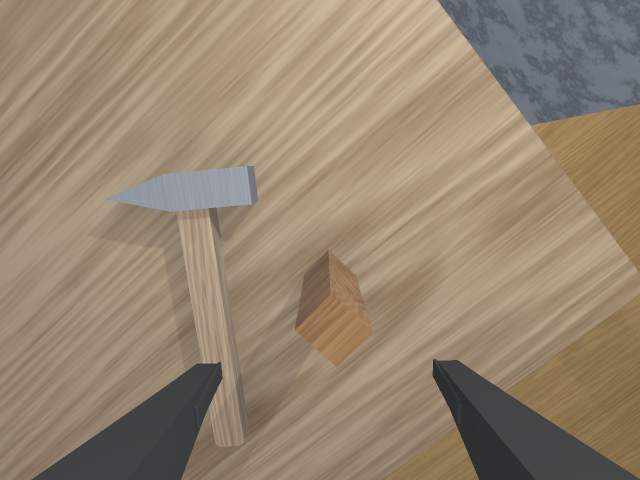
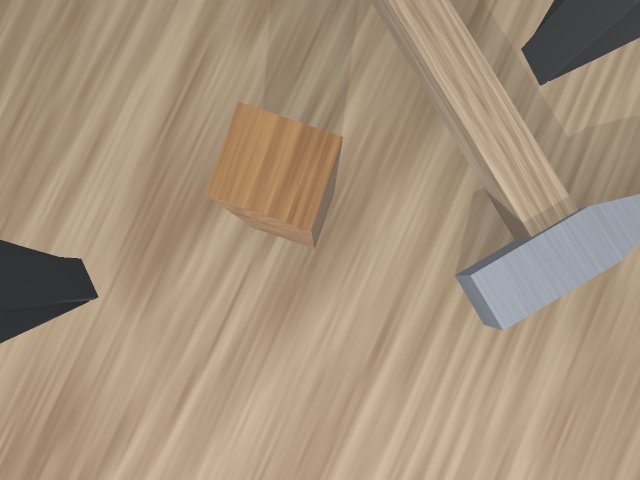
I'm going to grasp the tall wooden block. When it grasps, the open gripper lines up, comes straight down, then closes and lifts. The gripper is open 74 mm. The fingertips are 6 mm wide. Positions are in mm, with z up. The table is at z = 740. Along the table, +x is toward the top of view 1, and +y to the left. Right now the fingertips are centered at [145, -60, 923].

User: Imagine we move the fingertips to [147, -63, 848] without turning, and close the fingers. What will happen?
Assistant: It slips out of the fingers as they lift.
